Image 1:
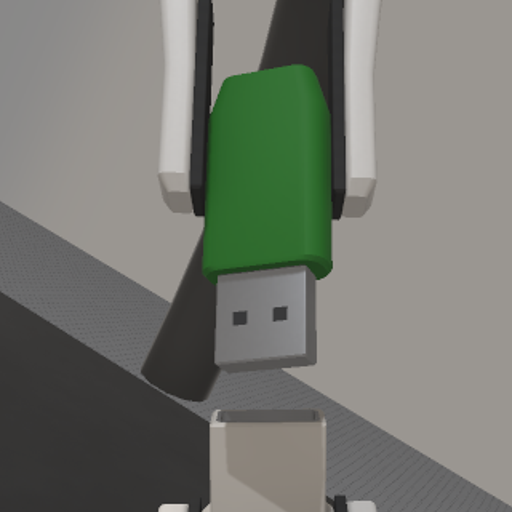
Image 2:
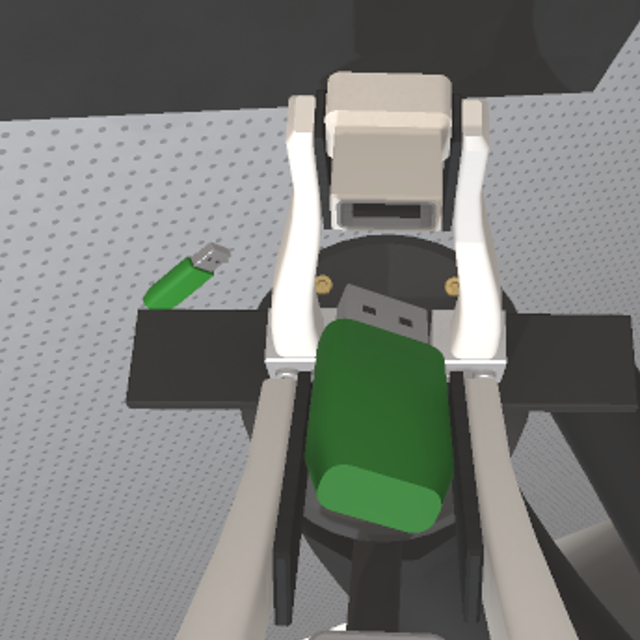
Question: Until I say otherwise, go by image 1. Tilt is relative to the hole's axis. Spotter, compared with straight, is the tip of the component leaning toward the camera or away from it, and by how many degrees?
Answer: Toward the camera, 28°
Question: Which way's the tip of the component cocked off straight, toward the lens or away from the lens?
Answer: Toward
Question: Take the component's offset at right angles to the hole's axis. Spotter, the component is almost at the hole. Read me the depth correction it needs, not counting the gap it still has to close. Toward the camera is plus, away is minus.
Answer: -10 mm
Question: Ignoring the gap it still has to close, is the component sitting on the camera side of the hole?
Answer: Yes
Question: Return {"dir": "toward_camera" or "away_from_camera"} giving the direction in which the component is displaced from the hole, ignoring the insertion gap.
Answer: {"dir": "toward_camera"}
